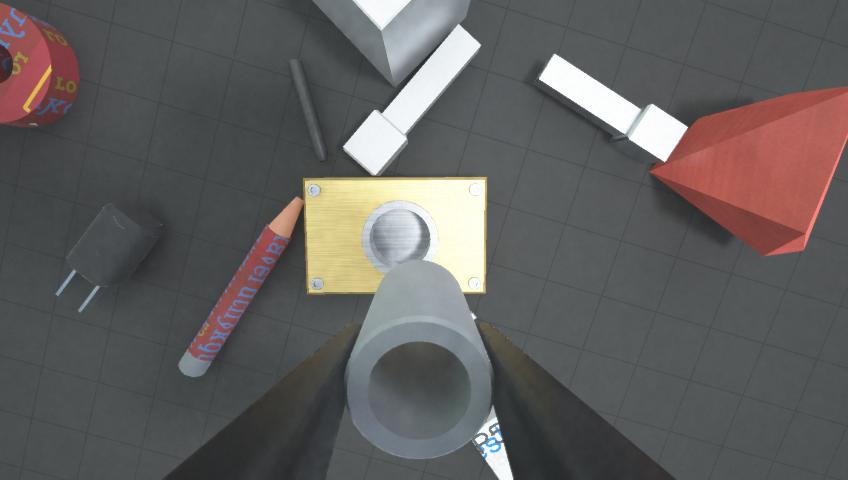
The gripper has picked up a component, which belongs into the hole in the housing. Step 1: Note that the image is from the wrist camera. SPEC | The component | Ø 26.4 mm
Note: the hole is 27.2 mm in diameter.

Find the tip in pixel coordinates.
(419, 303)

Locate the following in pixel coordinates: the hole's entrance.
(400, 239)

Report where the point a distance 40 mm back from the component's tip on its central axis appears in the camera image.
(419, 369)

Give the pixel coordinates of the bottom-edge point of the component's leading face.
(419, 346)

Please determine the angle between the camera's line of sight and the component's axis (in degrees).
18°

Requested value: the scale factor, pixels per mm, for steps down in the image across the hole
2.2

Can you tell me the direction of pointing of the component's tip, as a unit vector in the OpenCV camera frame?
[0.00, -0.11, 0.99]

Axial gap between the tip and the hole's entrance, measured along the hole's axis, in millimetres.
Can't tell exactly when looking along the axis: roughly 51 to 69 mm. A side view would settle it.

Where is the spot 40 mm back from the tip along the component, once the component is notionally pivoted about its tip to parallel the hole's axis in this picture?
(419, 367)

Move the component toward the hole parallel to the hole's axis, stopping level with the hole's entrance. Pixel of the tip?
(419, 264)

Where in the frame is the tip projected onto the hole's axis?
(390, 266)

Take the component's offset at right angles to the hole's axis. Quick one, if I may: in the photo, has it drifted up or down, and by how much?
Down, 11.2 mm

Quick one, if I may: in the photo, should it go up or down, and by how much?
Up, 11.2 mm

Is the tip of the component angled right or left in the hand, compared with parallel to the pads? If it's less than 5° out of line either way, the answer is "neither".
neither

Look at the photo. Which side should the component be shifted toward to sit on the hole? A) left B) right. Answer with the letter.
A

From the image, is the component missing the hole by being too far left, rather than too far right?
No

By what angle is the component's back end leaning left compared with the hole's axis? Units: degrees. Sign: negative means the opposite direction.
0

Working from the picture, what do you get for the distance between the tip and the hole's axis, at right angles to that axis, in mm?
14.1 mm
